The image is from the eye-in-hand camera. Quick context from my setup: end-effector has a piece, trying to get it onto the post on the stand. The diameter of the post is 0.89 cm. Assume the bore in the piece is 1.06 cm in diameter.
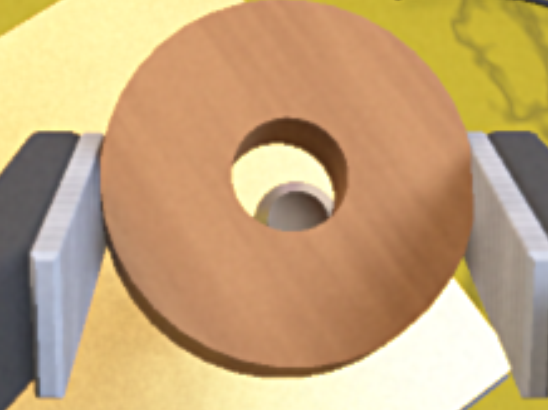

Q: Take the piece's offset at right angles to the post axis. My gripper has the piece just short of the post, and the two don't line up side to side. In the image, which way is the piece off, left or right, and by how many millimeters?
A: Left, 2.5 mm
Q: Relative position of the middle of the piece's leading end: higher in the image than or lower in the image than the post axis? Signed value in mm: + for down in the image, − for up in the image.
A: -1.0
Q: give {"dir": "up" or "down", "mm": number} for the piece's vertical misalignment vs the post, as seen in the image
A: {"dir": "up", "mm": 1.0}
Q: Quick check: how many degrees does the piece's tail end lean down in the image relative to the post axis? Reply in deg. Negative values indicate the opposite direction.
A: 0
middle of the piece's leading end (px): (278, 197)
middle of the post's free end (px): (298, 220)
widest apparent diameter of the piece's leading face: 355 px
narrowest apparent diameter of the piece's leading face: 341 px
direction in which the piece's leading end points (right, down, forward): [-0.10, 0.36, 0.93]
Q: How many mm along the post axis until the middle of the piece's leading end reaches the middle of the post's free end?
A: Hard to tell when looking along the axis: roughly 2 to 17 mm. A look from the side would settle it.
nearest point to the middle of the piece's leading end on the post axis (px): (304, 208)
